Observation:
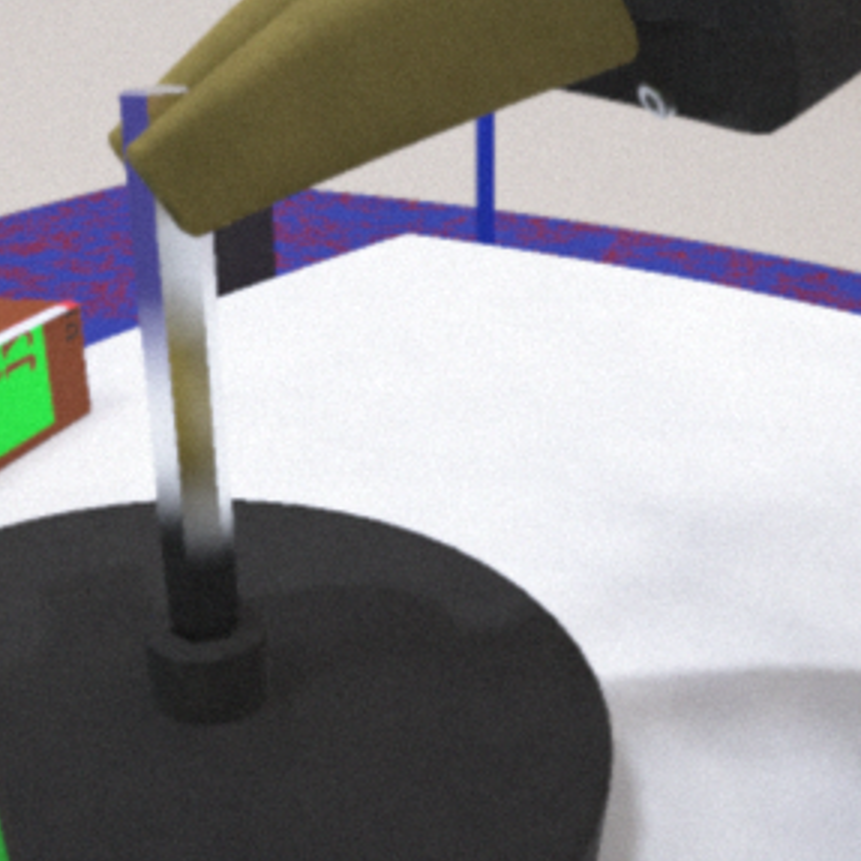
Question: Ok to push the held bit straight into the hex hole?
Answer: Yes. It's lined up and straight, so push it straight in.
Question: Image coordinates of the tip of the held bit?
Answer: (204, 617)
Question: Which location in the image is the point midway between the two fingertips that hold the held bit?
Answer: (144, 187)
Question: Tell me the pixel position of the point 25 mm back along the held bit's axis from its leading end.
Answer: (189, 441)
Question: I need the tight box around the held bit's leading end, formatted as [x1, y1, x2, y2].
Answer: [175, 603, 233, 633]
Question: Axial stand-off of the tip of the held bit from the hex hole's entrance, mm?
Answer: 1.1 mm
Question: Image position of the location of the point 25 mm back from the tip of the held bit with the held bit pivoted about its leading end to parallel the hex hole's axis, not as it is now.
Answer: (189, 442)
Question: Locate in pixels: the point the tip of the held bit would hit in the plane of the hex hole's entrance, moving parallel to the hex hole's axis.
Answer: (205, 624)
